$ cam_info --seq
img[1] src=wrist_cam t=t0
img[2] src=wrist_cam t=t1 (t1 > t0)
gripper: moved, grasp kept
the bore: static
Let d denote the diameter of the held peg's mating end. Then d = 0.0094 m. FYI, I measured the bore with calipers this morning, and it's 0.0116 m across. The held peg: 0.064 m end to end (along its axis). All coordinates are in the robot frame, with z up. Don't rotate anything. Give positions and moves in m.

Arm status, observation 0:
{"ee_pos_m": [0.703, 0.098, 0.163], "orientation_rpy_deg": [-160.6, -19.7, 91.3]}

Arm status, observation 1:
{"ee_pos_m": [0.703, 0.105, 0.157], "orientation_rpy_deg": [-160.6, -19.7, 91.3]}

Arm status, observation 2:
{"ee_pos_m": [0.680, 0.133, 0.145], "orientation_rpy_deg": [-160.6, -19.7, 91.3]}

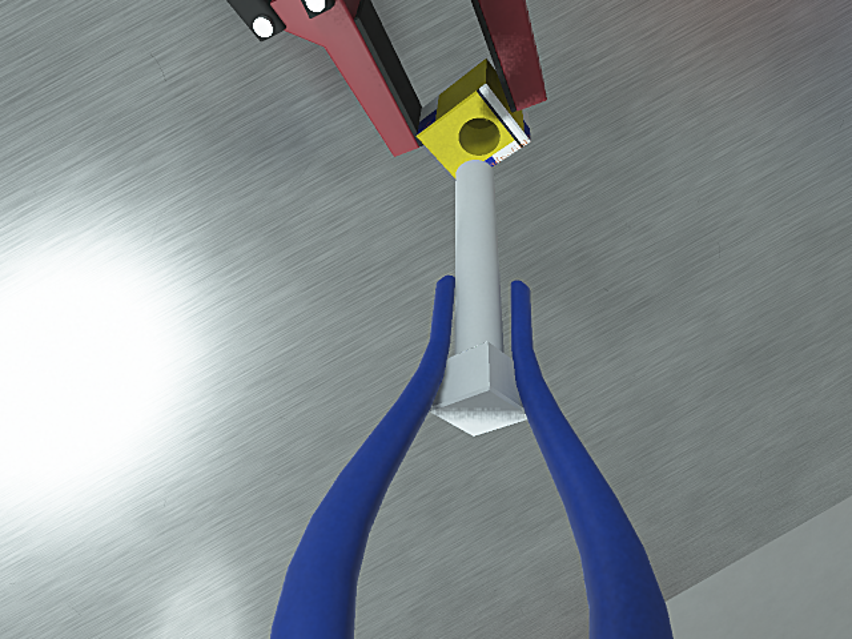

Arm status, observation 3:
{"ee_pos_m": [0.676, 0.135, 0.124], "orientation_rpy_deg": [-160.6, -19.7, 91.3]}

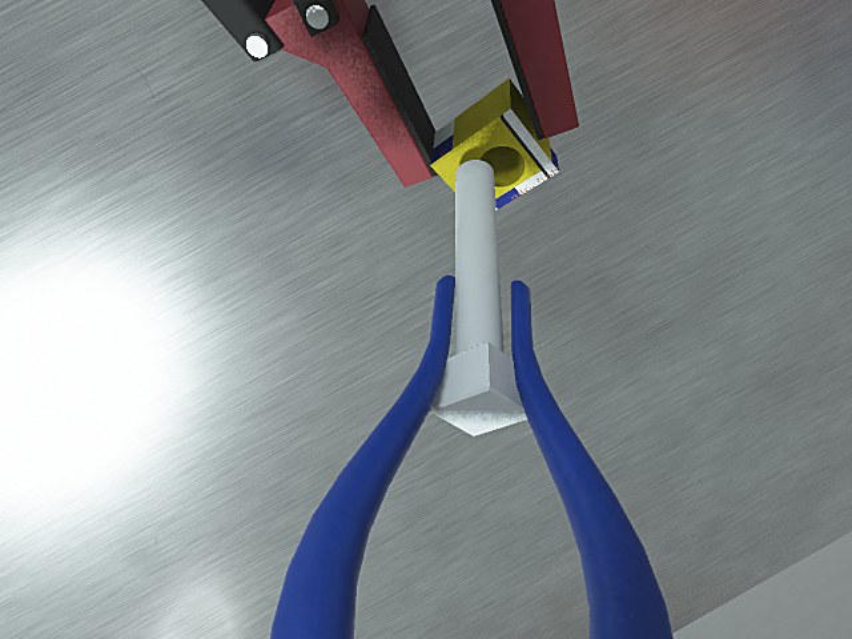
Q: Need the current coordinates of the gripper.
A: [0.676, 0.135, 0.124]
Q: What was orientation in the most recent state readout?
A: [-160.6, -19.7, 91.3]
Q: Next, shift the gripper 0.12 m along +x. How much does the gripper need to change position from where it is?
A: [0.120, 0.000, 0.000]
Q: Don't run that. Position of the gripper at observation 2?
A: [0.680, 0.133, 0.145]
